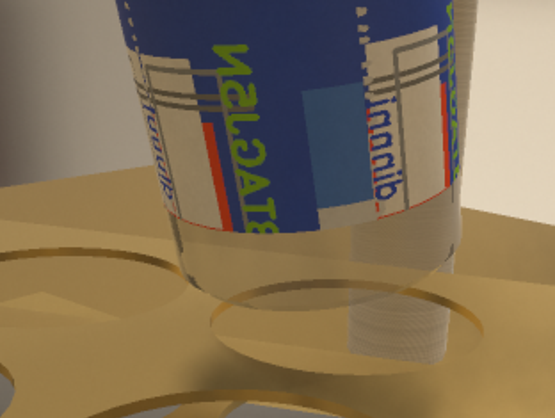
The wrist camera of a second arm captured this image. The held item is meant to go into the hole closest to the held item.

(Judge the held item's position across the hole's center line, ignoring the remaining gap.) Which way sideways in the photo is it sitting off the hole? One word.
left
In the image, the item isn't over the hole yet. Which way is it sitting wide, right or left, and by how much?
Left, 5.1 mm
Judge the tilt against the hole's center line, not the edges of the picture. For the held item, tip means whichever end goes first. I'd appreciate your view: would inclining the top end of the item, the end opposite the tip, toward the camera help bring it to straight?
No
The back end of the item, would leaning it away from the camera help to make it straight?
Yes
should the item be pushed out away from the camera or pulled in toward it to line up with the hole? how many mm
pushed out away from the camera, 1.6 mm
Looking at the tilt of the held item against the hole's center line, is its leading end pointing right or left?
right
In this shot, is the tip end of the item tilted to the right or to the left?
It's tilted to the right.
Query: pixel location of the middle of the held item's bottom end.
(322, 252)
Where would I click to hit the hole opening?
(348, 320)
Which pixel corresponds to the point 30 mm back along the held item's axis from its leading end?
(298, 76)
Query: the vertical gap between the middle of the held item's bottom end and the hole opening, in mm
13.2 mm
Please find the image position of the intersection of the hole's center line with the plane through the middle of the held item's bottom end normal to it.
(351, 251)
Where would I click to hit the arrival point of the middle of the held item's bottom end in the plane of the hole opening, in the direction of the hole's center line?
(321, 322)
